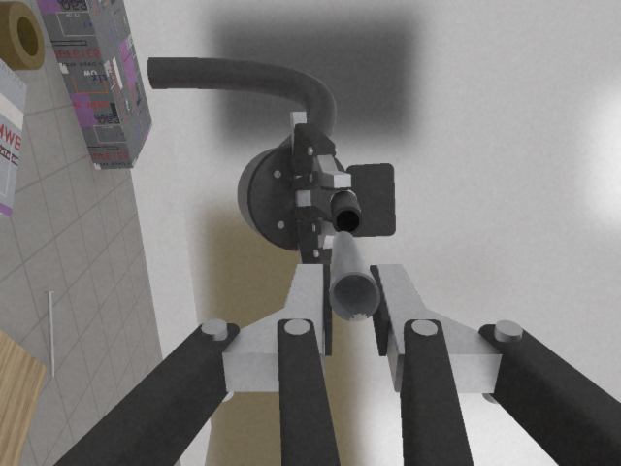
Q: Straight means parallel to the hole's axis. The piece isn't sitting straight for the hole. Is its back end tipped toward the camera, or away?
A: Toward

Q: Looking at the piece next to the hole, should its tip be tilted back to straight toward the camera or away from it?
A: Its tip should be tilted back toward the camera.

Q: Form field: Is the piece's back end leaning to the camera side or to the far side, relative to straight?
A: The back end leans 14.4° to the camera side.

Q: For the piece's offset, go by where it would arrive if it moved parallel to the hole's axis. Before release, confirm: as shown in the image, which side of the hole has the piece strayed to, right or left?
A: Left

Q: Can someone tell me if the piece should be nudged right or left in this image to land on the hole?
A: It should be nudged right.

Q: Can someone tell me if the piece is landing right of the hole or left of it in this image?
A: It's landing left of it.

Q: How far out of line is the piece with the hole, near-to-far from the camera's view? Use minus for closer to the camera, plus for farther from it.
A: +7 mm
